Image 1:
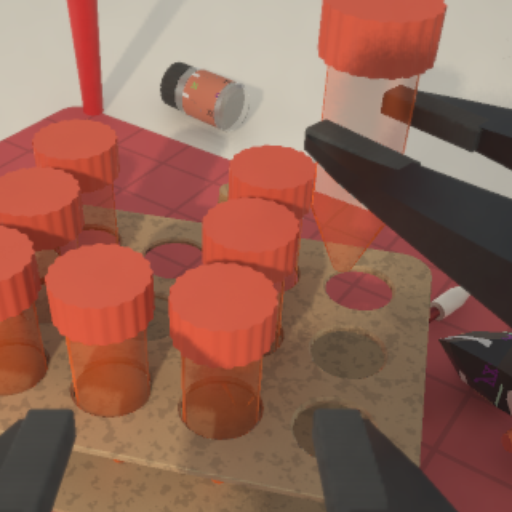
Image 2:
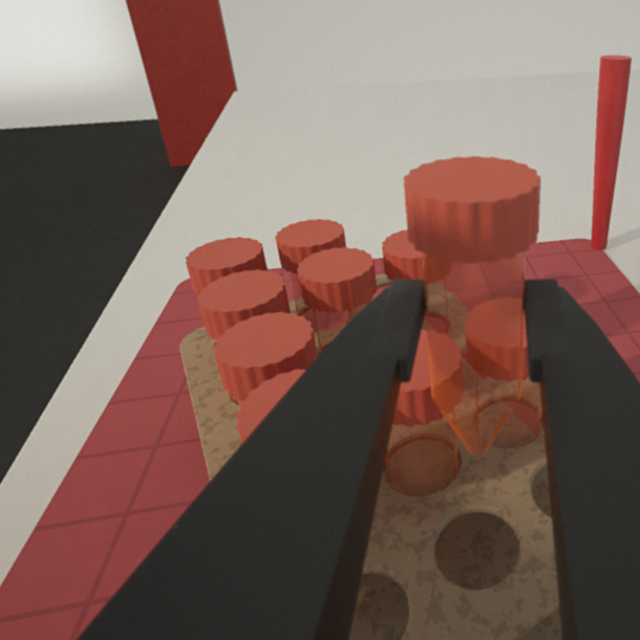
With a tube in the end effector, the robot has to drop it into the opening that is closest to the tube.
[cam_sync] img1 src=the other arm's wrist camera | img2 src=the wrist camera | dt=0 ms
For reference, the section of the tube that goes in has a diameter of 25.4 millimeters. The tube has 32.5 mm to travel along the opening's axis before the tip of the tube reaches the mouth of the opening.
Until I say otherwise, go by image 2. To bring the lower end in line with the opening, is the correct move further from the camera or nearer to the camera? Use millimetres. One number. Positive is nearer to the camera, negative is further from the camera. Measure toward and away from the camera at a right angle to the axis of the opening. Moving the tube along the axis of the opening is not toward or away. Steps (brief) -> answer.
Image 2: lower end at [478, 446], opening at [476, 544]
Image 1: lower end at [342, 266], opening at [348, 350]
Let g be the gap along the axis, d the offset away from image 2's camera, and s the offset to the right in image 2
s ≈ 1.0 mm
In image 2 it looks 25.6 mm out along the axis: 0.57 g + 0.82 d = 25.6
In image 1 it looks -7.0 mm across the axis (right is positive): -0.86 d + 0.5 s = -7.0
Solving: g = 32.4 mm, d = 8.7 mm
=> 8.7
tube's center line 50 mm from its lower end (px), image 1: [364, 128]
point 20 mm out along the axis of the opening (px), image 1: [355, 308]
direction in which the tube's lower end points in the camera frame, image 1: [-0.02, 0.72, 0.69]
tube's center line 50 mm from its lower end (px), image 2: [475, 306]
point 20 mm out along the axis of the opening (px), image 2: [475, 500]
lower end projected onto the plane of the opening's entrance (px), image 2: [479, 519]
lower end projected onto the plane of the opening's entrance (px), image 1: [330, 337]
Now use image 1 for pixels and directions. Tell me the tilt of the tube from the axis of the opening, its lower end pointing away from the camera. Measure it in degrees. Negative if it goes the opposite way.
0
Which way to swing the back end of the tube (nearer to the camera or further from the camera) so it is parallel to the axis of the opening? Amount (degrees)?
0°
